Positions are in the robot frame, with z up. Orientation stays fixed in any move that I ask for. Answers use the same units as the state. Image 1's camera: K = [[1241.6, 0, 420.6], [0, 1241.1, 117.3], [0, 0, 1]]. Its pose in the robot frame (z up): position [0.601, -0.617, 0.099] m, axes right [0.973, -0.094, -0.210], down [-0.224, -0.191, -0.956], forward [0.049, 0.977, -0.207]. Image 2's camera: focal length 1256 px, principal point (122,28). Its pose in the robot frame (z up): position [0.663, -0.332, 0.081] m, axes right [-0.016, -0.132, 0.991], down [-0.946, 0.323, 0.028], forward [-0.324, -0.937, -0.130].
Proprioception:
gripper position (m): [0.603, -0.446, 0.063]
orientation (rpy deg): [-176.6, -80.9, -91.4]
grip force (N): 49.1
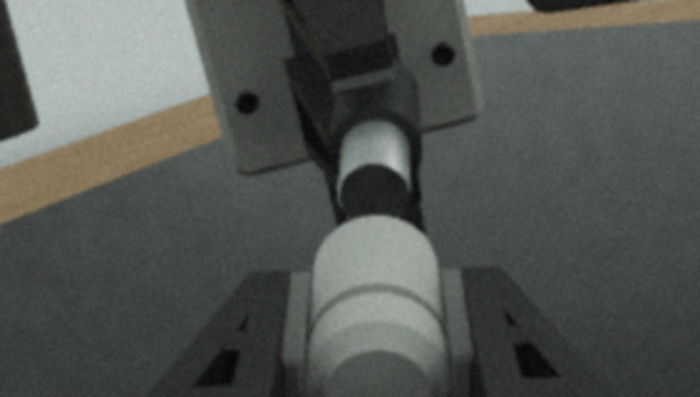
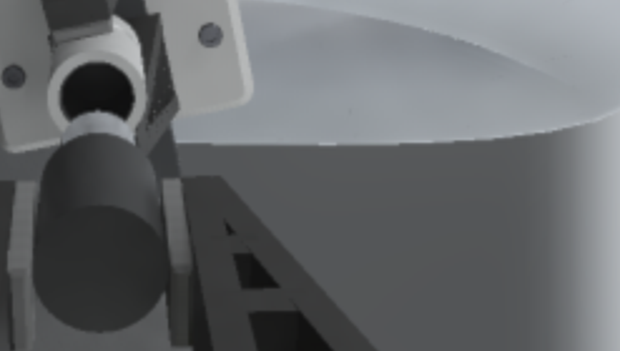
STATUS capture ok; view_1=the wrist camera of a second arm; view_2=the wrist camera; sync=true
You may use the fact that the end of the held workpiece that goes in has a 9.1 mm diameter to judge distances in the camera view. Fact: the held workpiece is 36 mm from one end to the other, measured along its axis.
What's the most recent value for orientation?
[-176.6, -80.9, -91.4]
